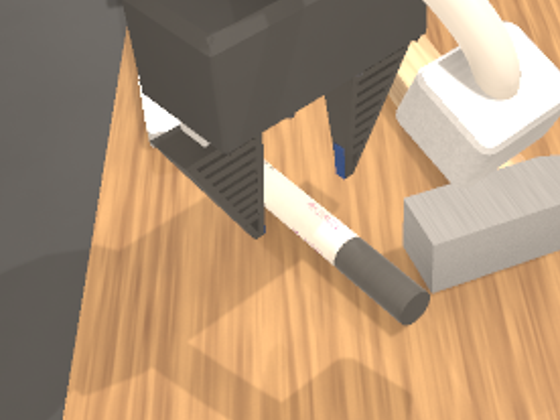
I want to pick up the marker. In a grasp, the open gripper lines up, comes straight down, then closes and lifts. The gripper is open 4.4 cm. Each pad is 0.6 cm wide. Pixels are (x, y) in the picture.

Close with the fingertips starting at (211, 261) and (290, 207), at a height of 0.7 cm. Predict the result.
A finger hits the marker on the way in.
